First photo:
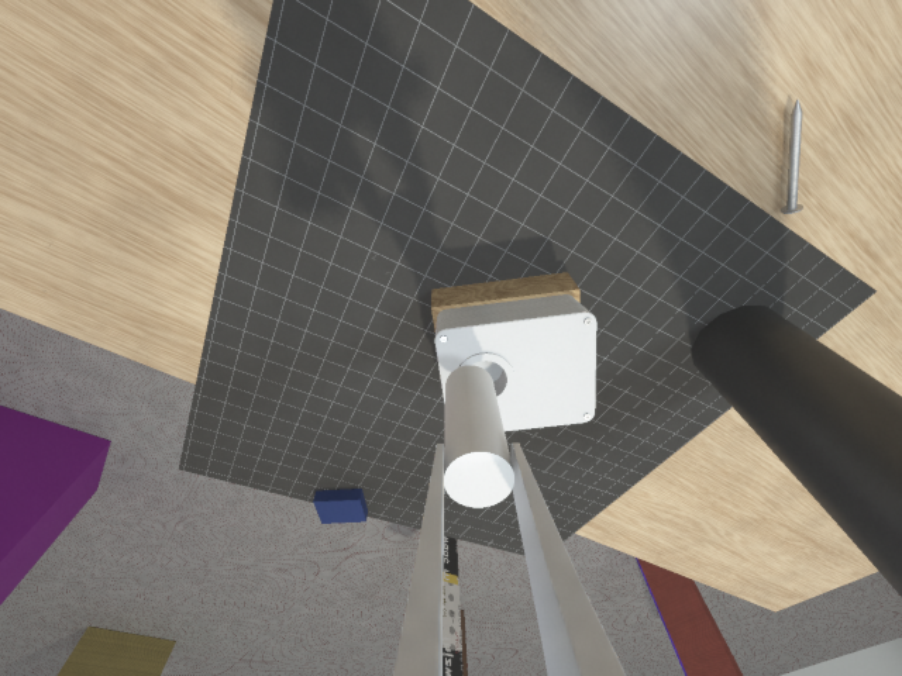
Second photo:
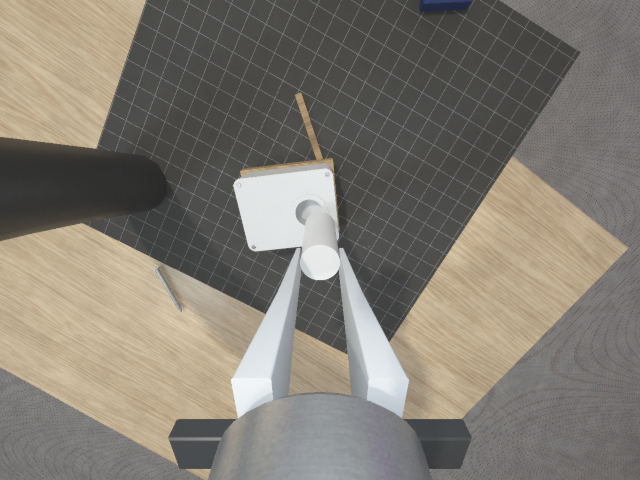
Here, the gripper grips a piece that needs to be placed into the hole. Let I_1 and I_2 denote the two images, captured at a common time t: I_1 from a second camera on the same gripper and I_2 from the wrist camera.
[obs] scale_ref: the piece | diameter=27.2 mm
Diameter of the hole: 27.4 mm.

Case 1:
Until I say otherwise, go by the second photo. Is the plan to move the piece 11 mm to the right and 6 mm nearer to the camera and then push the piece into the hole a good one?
Not yet. That move goes the wrong way. Move the piece 11 mm to the left and 6 mm nearer to the camera. Then slide it straight in.
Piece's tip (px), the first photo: (469, 386)
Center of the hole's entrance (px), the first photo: (484, 381)
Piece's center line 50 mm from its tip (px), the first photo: (475, 443)
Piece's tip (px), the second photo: (320, 225)
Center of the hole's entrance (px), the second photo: (309, 213)
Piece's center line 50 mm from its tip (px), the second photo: (320, 248)
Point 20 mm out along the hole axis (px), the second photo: (308, 219)
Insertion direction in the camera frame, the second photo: [0.00, -0.40, 0.92]
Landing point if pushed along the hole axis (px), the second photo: (320, 219)
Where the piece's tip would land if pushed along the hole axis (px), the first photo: (467, 372)

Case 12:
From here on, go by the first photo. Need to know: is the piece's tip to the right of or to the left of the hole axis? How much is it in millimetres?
Left, 9 mm
